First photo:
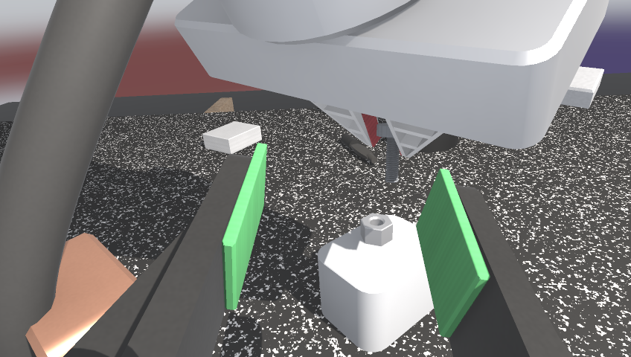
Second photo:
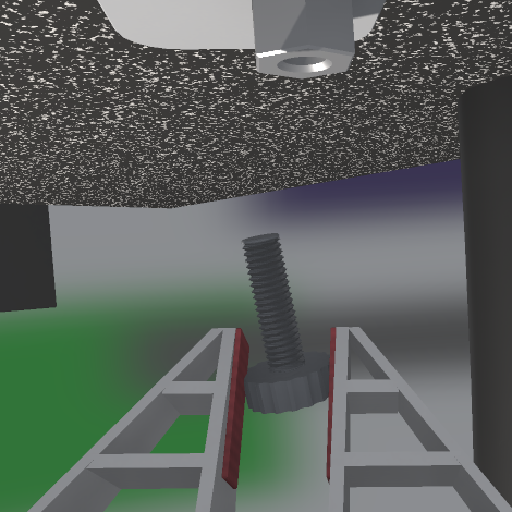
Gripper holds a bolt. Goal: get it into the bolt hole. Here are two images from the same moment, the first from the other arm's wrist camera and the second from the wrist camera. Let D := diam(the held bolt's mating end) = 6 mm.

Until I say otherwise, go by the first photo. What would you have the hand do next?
Tilt the bolt's tail end 11.9° toward the camera, pivoting on its leading end. Shift the bolt 6.6 mm left and 5.3 mm away from the camera. Then push it straight in.
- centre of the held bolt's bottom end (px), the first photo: [391, 181]
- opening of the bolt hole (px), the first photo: [376, 221]
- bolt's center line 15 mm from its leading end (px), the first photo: [392, 148]
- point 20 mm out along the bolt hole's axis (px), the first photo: [377, 185]
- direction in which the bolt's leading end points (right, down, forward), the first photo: [0.02, 0.97, 0.26]
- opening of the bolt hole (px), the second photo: [304, 64]
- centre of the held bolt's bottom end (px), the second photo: [259, 237]
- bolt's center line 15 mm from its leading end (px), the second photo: [280, 332]
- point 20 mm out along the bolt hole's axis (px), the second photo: [313, 198]
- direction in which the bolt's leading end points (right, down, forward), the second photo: [-0.17, -0.96, -0.22]
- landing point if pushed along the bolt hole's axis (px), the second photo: [247, 66]
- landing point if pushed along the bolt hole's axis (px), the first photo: [390, 227]
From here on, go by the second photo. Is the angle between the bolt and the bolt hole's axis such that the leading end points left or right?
left
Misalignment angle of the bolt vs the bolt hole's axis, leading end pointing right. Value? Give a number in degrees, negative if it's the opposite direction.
-7.5
